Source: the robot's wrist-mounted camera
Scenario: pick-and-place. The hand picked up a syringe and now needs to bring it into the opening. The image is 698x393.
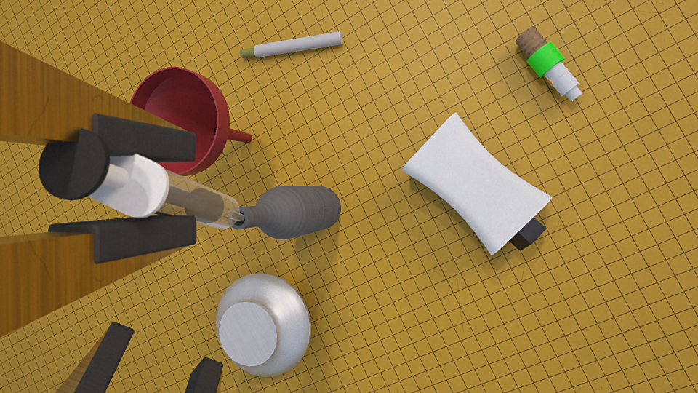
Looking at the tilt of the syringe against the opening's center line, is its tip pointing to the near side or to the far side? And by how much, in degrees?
far side, 9°
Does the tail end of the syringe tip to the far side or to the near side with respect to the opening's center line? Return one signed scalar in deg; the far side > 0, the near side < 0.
-9
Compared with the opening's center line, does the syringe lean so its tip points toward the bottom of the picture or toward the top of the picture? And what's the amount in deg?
down, 10°
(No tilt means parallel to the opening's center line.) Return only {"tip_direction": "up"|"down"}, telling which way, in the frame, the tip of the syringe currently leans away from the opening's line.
{"tip_direction": "down"}
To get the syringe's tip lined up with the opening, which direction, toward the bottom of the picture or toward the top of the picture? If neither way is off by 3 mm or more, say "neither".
neither
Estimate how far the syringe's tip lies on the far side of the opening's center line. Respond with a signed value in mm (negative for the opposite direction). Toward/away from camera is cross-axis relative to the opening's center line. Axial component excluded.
-1.7
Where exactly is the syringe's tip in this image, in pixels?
[241, 217]
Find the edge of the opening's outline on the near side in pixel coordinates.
[244, 217]
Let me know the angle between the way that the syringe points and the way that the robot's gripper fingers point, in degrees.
13°
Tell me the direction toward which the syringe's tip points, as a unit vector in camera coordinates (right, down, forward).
[0.14, 0.17, 0.97]
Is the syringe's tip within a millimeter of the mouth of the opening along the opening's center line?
yes
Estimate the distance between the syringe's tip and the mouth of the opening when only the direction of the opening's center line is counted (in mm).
0.5 mm
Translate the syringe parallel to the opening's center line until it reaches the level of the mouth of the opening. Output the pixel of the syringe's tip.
[242, 217]
